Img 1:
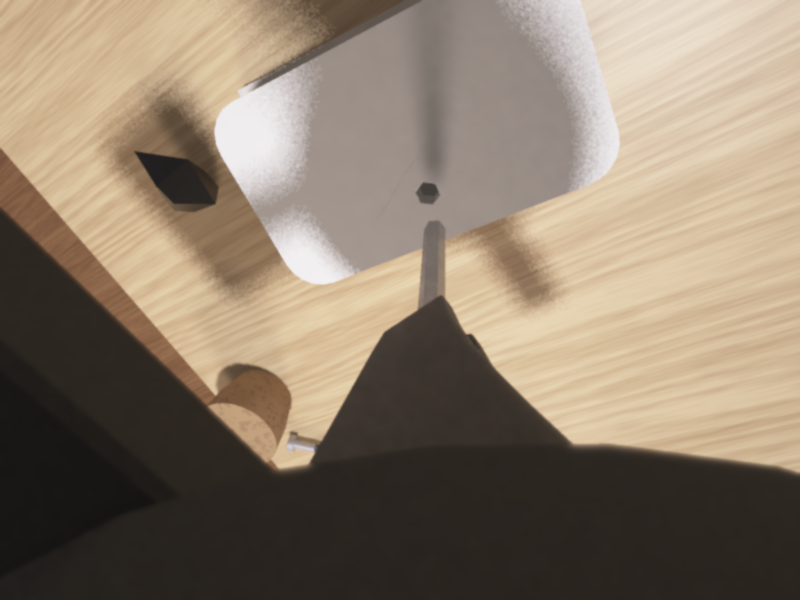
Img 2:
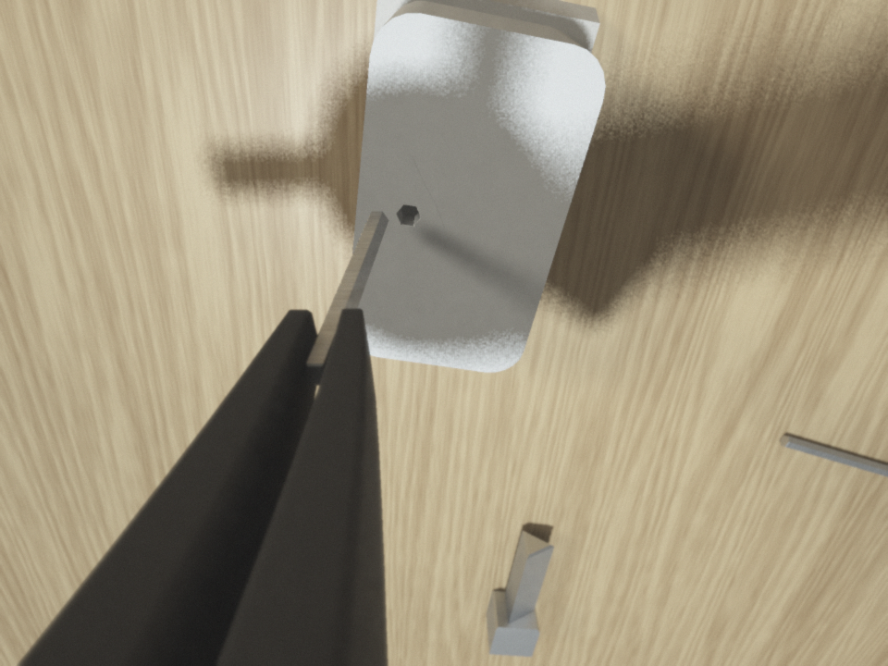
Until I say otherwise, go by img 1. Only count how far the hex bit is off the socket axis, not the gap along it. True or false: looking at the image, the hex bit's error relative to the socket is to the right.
True
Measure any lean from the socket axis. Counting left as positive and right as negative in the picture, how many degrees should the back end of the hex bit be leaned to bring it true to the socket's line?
4°
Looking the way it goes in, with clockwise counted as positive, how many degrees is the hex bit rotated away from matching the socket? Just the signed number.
-11
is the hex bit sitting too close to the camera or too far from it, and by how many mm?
too far from the camera, 6 mm
